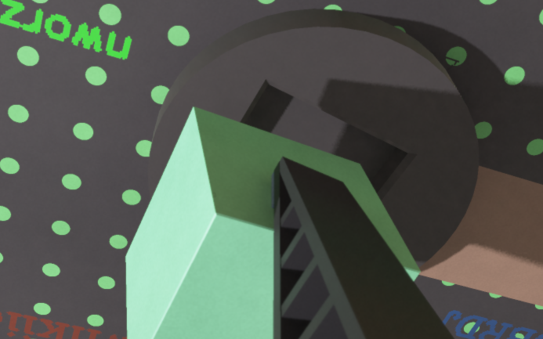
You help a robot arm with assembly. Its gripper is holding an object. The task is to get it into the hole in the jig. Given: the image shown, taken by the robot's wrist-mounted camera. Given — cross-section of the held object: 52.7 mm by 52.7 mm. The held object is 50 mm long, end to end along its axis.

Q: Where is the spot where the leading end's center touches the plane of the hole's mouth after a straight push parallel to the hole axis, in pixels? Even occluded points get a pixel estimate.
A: (241, 159)

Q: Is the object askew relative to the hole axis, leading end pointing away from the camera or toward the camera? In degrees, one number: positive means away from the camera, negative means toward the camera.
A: 0

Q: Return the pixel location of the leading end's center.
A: (241, 209)

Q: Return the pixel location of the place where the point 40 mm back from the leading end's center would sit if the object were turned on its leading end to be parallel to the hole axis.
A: (241, 304)

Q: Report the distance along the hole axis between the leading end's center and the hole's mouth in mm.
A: 28 mm

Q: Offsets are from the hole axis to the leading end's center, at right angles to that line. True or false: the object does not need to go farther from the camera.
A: False

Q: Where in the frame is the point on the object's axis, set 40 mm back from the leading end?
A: (265, 300)

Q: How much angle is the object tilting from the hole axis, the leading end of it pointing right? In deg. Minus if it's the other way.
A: -9

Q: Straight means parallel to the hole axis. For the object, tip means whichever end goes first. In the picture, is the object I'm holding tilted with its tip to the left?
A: Yes

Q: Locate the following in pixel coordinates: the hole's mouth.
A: (298, 184)

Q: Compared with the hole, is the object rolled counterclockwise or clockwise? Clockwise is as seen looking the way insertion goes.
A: counterclockwise

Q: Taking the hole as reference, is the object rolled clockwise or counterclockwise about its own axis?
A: counterclockwise

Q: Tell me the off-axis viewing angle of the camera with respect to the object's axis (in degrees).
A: 36°
